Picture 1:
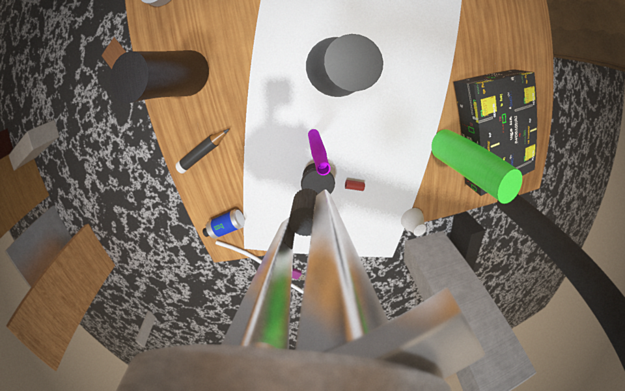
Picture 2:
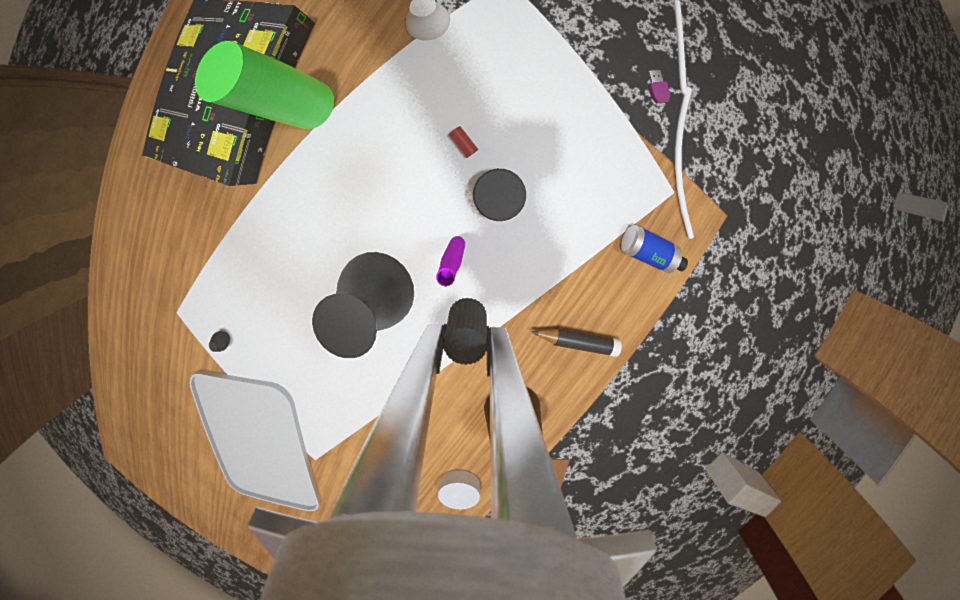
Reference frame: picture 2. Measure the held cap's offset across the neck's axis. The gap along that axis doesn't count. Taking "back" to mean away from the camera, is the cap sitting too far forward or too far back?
too far back
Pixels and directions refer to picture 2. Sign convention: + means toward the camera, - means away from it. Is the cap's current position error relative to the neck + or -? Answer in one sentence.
The error is -.
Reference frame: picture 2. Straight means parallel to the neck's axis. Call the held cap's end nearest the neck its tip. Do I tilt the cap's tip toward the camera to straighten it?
No.
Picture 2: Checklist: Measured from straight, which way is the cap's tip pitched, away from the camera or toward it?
The tip is pitched 7° toward the camera.
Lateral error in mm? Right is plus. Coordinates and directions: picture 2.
15.1 mm
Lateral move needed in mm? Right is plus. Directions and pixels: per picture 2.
-15.1 mm
